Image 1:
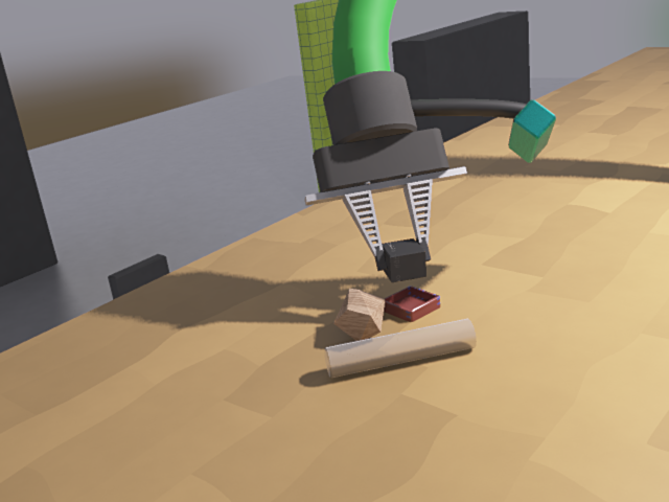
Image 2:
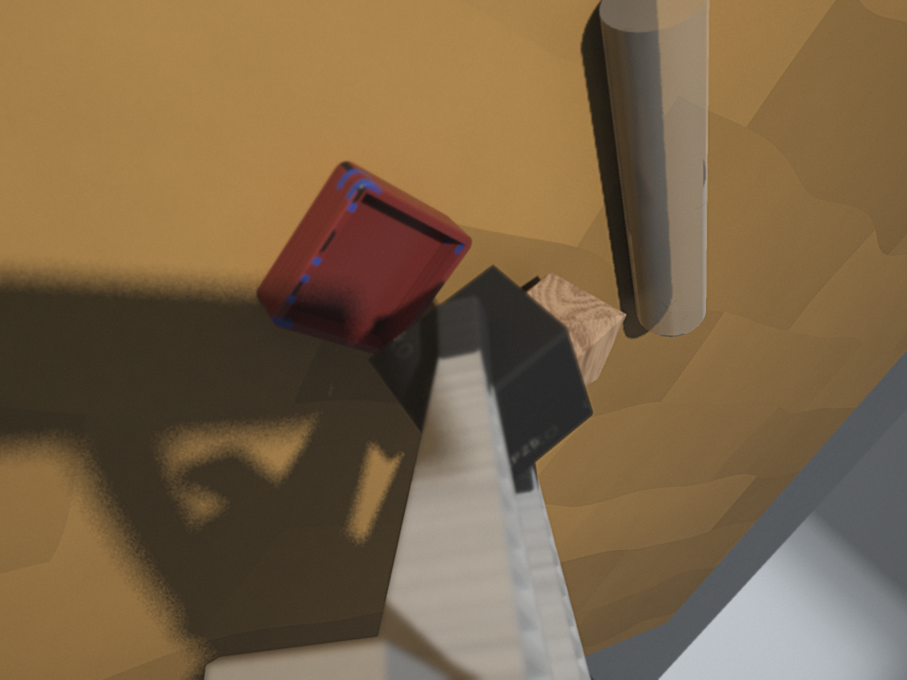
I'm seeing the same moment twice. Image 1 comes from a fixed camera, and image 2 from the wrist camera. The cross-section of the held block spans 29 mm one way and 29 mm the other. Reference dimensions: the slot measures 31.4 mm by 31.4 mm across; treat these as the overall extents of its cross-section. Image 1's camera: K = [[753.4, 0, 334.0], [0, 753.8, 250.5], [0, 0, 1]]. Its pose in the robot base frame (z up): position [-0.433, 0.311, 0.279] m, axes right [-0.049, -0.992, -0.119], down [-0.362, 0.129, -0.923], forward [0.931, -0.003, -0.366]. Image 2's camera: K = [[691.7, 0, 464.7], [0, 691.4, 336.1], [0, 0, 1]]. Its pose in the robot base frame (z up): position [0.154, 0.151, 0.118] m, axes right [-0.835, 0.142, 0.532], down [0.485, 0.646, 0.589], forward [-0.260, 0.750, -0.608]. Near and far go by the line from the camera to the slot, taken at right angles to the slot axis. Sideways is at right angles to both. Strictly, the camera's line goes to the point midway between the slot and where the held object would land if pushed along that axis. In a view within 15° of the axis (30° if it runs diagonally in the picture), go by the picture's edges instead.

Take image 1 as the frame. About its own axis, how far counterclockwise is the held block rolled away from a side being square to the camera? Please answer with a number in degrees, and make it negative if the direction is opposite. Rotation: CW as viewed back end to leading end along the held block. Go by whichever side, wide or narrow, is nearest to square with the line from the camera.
16

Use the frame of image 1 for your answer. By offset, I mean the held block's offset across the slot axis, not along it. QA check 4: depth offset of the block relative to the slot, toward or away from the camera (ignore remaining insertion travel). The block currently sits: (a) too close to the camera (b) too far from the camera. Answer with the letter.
a

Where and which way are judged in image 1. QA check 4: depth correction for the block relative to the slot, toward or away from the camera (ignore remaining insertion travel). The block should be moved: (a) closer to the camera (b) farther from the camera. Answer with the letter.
b

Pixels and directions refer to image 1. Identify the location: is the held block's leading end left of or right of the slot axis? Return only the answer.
left

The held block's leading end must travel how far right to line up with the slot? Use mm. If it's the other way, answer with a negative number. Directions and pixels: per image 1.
4

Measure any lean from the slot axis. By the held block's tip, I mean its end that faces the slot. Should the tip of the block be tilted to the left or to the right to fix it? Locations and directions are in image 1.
The tip should be tilted to the right.

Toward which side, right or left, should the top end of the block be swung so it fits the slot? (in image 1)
left

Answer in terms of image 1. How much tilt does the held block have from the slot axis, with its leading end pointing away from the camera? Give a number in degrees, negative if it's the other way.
1

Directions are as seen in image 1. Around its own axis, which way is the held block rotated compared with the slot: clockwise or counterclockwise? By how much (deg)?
clockwise, 27°
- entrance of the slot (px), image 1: [410, 298]
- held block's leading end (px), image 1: [403, 273]
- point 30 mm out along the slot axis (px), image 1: [407, 264]
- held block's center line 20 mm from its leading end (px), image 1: [402, 250]
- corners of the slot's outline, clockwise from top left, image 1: [383, 299], [410, 286], [437, 296], [410, 310]
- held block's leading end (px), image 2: [453, 352]
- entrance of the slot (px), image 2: [379, 280]
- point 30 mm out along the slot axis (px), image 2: [451, 366]
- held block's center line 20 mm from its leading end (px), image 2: [512, 415]
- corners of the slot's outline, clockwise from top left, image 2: [366, 192], [466, 245], [389, 351], [282, 319]
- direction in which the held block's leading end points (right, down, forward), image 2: [-0.55, -0.56, 0.62]
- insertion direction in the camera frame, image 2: [-0.53, -0.59, 0.61]
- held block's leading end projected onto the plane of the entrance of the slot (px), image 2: [396, 286]
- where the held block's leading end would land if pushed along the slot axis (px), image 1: [406, 300]
